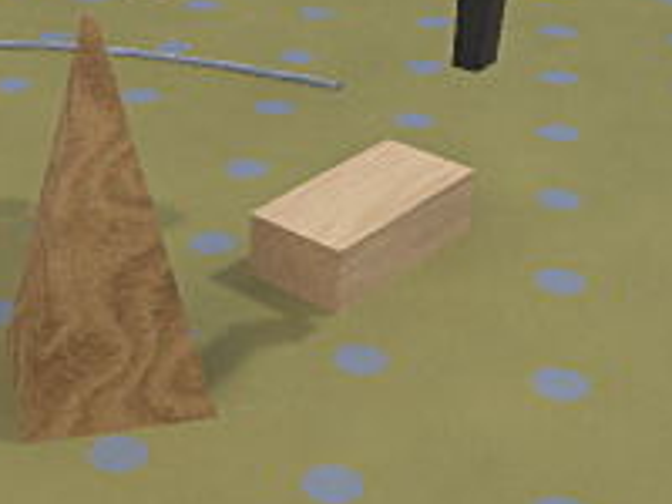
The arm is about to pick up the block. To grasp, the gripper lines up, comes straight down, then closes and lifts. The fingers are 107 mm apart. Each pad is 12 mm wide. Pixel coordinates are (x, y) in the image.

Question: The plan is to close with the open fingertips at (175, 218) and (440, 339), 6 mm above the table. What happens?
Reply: It's held firmly, and lifts cleanly.
